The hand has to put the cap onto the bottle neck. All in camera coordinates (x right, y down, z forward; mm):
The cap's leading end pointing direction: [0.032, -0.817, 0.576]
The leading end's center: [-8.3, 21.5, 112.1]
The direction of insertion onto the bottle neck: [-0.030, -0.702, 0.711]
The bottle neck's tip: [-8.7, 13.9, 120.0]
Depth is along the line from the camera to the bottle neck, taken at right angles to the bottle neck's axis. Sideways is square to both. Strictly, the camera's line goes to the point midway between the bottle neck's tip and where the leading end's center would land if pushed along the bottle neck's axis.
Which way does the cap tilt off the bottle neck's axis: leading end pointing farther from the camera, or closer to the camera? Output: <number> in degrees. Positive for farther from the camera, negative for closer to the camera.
-10.4
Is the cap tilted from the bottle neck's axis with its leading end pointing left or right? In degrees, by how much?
Right, 2.8°
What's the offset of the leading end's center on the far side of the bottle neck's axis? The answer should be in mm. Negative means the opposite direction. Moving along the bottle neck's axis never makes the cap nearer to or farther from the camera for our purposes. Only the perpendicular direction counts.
0
